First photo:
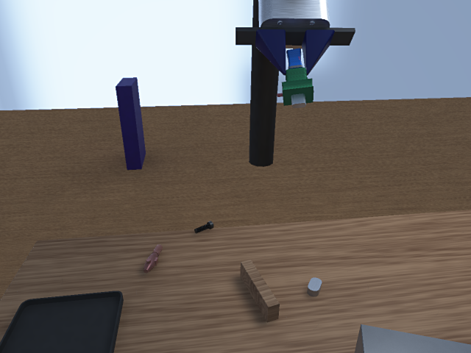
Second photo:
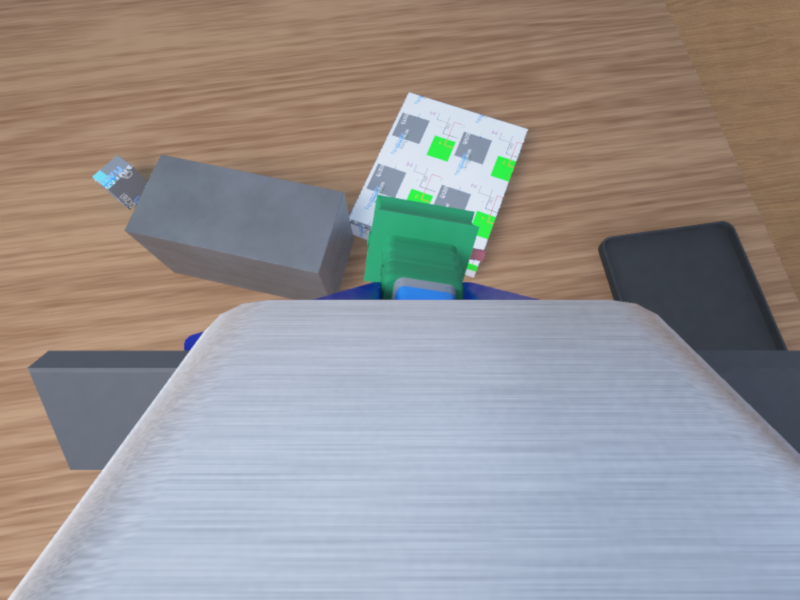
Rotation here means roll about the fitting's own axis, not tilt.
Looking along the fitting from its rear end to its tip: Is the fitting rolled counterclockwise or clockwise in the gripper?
Clockwise
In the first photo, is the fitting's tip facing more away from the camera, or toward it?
Toward
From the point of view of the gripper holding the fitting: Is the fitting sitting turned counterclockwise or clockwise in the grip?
Clockwise
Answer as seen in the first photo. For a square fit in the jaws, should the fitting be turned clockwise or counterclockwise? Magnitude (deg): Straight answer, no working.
10° clockwise
